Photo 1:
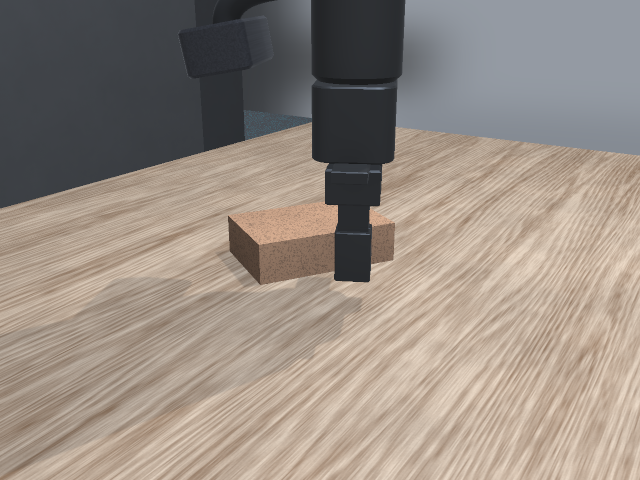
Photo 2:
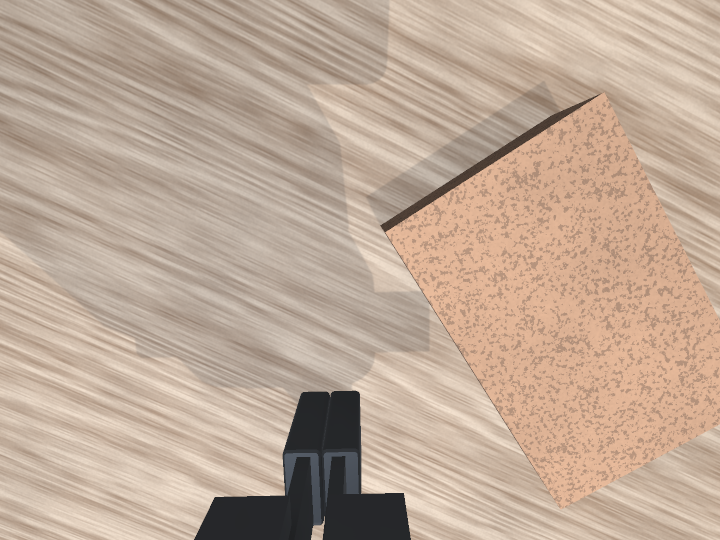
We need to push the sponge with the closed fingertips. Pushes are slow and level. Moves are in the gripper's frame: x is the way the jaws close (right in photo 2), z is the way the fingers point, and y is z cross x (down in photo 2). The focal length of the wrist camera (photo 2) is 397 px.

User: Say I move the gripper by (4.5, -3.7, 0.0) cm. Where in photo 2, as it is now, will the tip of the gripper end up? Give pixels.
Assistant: (487, 296)

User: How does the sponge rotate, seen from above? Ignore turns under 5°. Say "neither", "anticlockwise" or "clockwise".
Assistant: clockwise

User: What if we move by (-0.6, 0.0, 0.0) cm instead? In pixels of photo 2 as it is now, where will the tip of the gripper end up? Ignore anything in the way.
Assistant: (311, 421)
